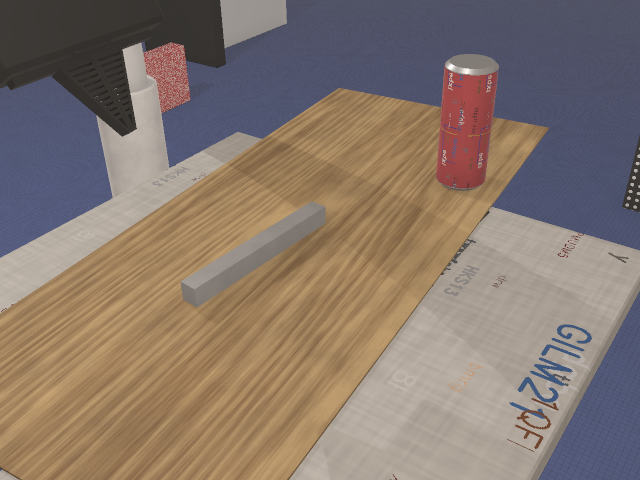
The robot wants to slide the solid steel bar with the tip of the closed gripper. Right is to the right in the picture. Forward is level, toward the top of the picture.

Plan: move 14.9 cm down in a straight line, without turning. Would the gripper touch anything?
Yes.
